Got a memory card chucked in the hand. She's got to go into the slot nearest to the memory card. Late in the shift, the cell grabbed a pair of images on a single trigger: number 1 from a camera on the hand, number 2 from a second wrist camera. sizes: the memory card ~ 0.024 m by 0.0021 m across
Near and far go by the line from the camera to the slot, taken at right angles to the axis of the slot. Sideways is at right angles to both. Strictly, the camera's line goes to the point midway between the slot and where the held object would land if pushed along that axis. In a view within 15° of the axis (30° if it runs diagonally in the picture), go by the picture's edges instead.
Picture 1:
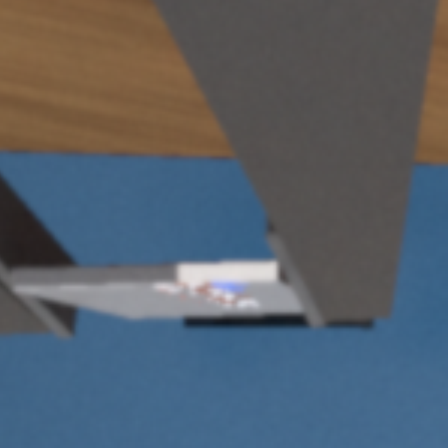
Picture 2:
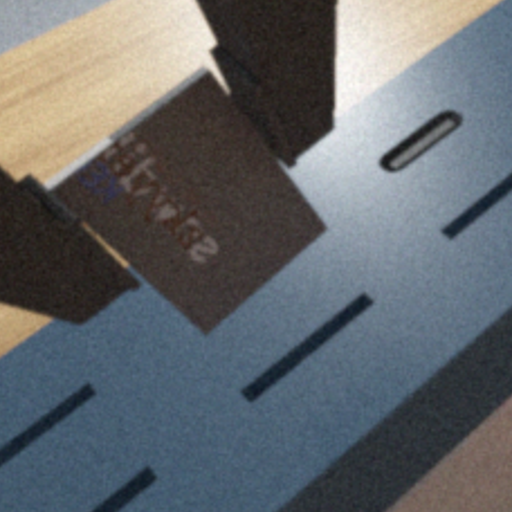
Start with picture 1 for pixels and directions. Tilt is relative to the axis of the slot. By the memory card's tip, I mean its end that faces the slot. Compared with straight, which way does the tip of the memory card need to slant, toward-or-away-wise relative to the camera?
Toward the camera
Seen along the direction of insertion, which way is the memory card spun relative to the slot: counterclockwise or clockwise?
It's spun counterclockwise.
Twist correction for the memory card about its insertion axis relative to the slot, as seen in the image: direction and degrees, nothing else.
clockwise 3°
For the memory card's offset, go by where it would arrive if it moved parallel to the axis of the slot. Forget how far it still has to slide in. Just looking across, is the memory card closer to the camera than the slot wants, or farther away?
farther away
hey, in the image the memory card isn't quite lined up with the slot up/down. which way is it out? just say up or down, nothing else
down
